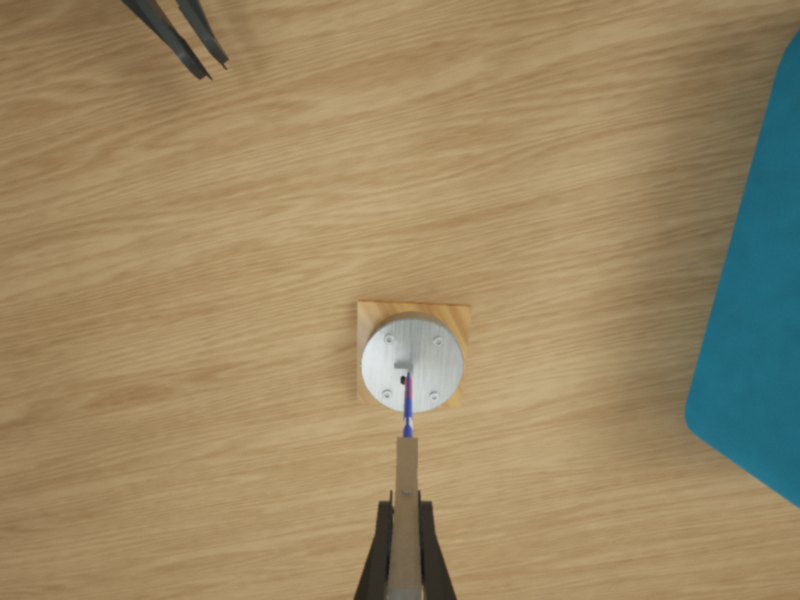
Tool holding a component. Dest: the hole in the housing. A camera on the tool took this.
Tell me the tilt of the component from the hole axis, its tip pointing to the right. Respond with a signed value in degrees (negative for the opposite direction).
+0.8

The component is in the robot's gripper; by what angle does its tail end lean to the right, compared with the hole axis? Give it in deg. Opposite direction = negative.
-0.8

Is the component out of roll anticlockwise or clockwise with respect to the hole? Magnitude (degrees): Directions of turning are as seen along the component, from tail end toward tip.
Can't tell exactly from this view: somewhere between 23.0° clockwise and 7.0° anticlockwise. I'd look again from closer, or from another side.

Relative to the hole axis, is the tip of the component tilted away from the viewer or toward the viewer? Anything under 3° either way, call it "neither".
toward

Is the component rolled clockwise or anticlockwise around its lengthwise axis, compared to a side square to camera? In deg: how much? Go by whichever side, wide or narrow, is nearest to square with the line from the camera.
Hard to tell from this view: probably between 7.0° clockwise and 23.0° anticlockwise. A closer look or another angle would help.

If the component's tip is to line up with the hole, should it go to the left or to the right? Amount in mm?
left, 3.1 mm

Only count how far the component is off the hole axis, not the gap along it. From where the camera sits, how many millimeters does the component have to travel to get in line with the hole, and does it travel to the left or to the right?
3.1 mm, to the left

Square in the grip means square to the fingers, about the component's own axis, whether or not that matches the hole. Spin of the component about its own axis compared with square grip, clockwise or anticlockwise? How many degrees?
Unclear from this view: probably between 5.0° clockwise and 25.0° anticlockwise. I'd look again from closer, or from another side.

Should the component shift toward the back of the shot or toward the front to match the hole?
Toward the back

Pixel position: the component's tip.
[408, 375]

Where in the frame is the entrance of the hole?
[403, 380]

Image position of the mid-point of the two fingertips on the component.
[405, 507]

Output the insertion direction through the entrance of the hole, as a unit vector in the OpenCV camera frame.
[0.00, -0.24, 0.97]

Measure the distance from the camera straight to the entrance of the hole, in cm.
16.5 cm

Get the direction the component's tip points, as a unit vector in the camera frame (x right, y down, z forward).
[0.02, -0.36, 0.93]

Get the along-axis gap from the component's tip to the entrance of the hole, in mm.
1.8 mm

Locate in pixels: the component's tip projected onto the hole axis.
[402, 382]

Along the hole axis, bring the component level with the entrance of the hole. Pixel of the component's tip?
[408, 374]
